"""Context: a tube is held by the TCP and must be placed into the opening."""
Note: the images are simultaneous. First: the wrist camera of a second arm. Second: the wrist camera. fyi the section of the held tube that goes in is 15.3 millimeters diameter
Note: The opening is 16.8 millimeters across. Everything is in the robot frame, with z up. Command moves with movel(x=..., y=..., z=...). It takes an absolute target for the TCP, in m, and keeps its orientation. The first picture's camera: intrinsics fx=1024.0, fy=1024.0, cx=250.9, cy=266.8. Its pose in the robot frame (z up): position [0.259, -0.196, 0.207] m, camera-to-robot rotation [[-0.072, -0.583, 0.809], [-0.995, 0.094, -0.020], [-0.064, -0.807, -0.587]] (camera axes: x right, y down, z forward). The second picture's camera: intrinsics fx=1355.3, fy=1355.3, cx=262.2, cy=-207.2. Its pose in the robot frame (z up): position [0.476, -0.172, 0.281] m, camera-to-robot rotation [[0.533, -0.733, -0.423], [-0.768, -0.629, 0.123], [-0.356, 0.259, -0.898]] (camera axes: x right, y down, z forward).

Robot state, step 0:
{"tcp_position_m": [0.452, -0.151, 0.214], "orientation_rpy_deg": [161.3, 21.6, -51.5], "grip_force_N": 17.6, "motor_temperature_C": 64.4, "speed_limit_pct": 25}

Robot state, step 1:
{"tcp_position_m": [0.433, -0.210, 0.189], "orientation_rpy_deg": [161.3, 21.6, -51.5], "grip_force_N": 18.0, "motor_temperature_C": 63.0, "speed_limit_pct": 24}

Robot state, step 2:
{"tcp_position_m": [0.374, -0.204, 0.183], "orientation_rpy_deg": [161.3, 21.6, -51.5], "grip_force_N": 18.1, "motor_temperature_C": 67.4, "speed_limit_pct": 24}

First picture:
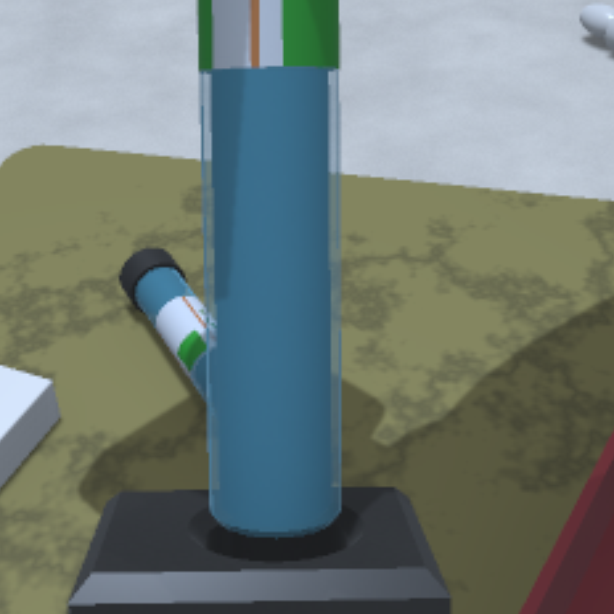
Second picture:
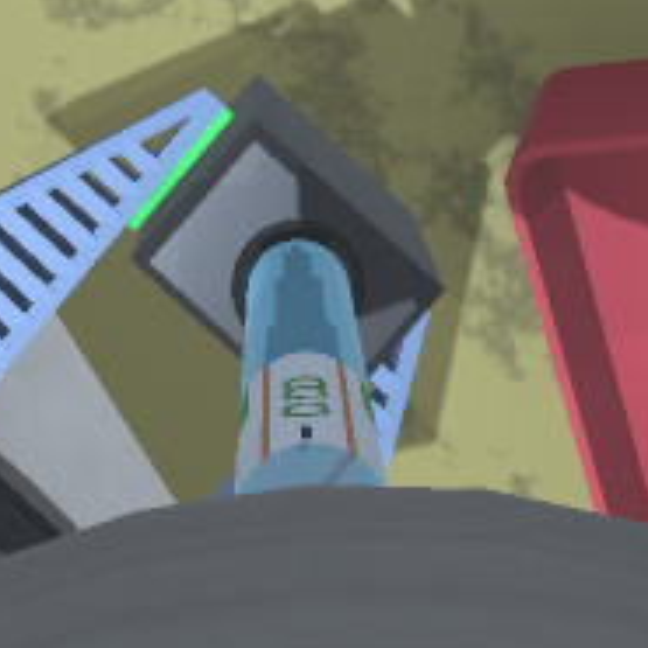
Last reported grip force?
18.1 N
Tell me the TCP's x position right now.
0.374 m
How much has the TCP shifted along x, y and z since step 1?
[-0.059, 0.006, -0.006]
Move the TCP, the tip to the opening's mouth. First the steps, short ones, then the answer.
Now at [0.374, -0.204, 0.183]
Move by [-0.001, 0.000, -0.001]
x: 0.374 - 0.001 = 0.373
y: -0.204 + 0.000 = -0.204
z: 0.183 - 0.001 = 0.182
Answer: movel(x=0.373, y=-0.204, z=0.182)
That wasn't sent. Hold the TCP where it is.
movel(x=0.374, y=-0.204, z=0.183)
